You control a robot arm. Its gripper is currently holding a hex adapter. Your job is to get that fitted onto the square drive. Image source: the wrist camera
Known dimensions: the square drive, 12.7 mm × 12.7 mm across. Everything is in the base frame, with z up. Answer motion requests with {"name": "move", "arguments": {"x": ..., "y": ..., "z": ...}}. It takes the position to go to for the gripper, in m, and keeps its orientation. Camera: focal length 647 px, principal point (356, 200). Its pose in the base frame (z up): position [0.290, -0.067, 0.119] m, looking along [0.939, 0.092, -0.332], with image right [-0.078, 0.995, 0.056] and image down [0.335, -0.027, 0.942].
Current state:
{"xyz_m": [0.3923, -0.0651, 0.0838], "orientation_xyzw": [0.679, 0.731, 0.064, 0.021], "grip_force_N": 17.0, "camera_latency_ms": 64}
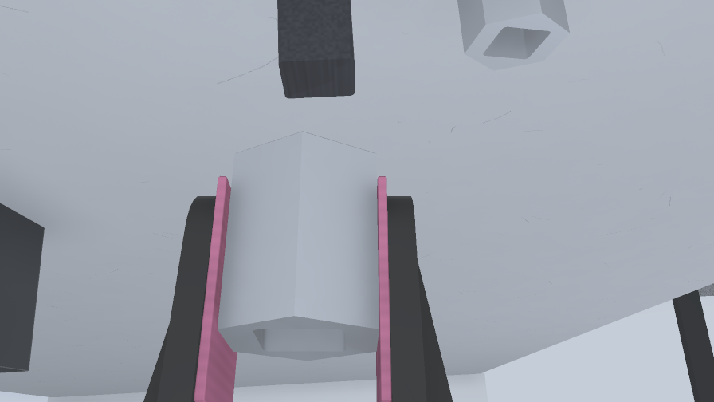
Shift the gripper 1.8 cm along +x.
{"name": "move", "arguments": {"x": 0.4103, "y": -0.0651, "z": 0.0838}}
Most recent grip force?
17.0 N
